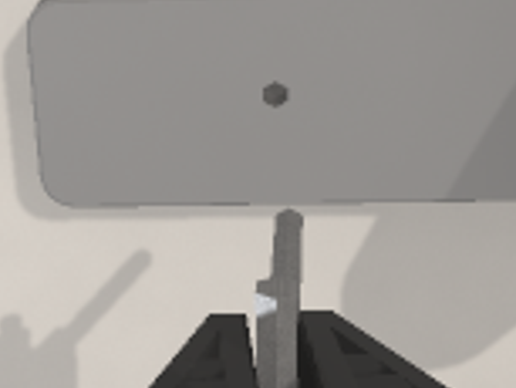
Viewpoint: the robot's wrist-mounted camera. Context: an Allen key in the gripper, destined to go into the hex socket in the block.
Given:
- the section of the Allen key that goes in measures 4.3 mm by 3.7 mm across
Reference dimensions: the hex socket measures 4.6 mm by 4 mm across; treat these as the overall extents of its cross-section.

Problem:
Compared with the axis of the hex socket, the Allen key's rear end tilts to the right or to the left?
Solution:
Left

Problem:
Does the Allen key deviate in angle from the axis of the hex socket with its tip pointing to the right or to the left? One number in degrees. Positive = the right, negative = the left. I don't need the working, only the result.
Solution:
5

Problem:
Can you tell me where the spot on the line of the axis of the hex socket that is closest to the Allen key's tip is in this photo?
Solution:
(287, 180)

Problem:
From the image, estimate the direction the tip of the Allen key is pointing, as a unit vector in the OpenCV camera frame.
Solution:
[0.14, -0.41, 0.90]

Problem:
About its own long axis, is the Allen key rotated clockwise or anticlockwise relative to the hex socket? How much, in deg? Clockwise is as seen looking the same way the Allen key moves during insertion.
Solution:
Hard to tell from this view: probably between 26° clockwise and 7° anticlockwise. A closer look or another angle would help.

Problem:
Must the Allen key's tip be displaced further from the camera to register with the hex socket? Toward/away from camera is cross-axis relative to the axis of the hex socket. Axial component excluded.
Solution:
No

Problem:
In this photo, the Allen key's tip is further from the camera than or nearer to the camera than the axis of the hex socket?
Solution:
Further

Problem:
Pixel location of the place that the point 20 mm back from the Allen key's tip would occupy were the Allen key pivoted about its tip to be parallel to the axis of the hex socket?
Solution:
(298, 291)

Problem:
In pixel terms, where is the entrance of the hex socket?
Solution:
(275, 95)

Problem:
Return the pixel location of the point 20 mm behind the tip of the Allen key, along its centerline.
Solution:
(285, 292)

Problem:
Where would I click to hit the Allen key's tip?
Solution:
(289, 221)

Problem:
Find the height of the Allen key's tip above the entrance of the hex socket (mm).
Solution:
36.8 mm

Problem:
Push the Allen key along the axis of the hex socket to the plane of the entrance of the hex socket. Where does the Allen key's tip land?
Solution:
(277, 129)

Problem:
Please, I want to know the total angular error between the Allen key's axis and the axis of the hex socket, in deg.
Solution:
5°

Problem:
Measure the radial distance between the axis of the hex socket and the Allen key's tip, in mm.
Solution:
6.2 mm
